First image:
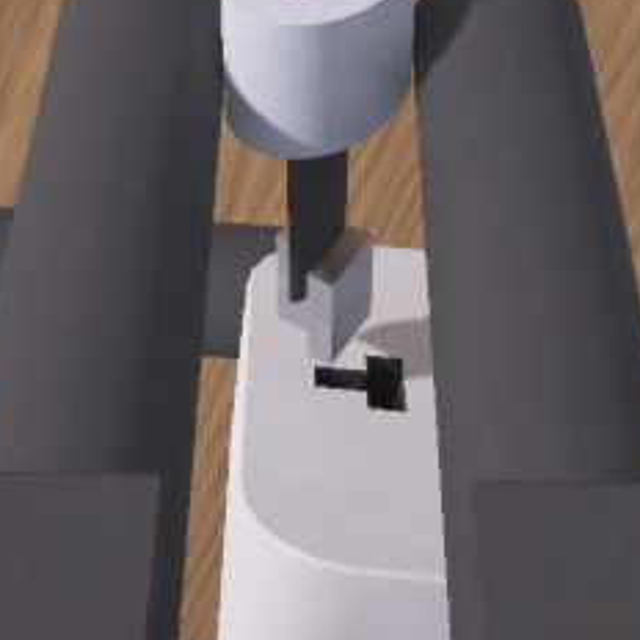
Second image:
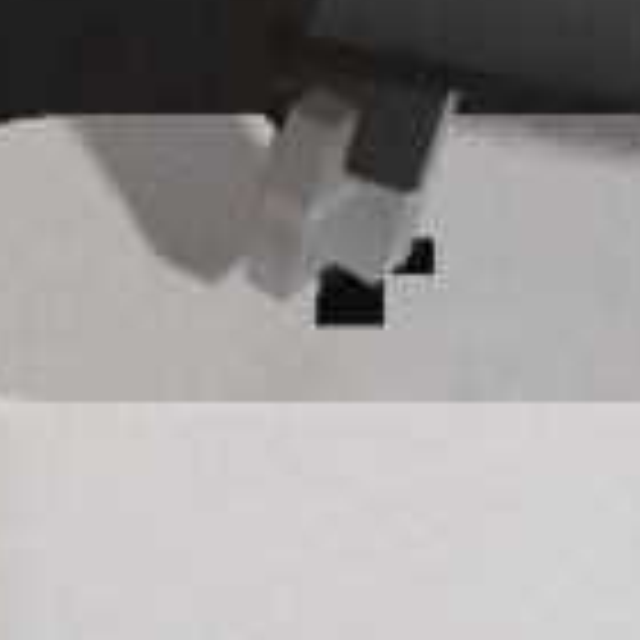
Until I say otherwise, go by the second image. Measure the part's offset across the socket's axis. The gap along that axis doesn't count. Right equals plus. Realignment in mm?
2.1 mm

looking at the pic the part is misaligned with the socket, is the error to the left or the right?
to the left

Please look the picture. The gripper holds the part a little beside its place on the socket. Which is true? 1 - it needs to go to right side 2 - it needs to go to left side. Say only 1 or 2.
1

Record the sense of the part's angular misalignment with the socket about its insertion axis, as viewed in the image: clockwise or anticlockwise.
clockwise

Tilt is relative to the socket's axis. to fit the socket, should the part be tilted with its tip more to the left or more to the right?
right

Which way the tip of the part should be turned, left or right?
It should be turned to the right.

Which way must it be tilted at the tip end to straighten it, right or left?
right

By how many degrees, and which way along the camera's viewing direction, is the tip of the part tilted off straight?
6° away from the camera

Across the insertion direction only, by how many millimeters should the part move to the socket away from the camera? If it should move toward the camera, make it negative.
+3.8 mm
